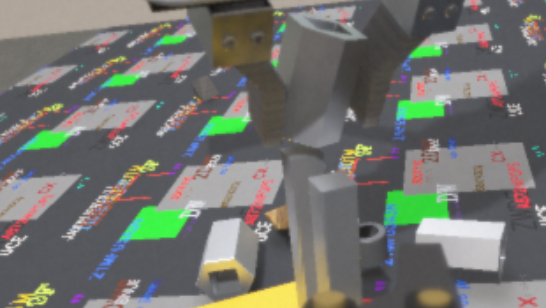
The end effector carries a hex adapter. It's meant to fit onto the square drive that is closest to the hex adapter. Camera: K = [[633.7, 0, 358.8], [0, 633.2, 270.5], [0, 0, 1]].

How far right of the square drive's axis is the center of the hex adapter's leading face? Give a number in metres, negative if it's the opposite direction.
0.0006
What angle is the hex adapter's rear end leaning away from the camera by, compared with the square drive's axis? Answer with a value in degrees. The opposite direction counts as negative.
-2.2
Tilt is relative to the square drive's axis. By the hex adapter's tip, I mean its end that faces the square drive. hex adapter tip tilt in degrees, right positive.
-18.2
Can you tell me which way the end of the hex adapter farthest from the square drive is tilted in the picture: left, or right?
Right
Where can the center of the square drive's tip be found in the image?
[301, 151]
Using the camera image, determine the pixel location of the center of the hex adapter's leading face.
[301, 131]
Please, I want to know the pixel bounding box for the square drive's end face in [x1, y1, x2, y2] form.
[279, 142, 324, 160]
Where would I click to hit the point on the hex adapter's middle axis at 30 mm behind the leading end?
[322, 48]
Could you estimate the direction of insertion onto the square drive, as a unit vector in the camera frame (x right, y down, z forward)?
[0.04, 0.85, 0.53]
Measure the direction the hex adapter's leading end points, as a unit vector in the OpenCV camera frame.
[-0.28, 0.81, 0.51]
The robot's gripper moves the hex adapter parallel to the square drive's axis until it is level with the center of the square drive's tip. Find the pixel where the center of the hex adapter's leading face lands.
[303, 148]
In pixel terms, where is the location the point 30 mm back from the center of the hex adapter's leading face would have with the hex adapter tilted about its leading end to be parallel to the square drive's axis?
[294, 45]
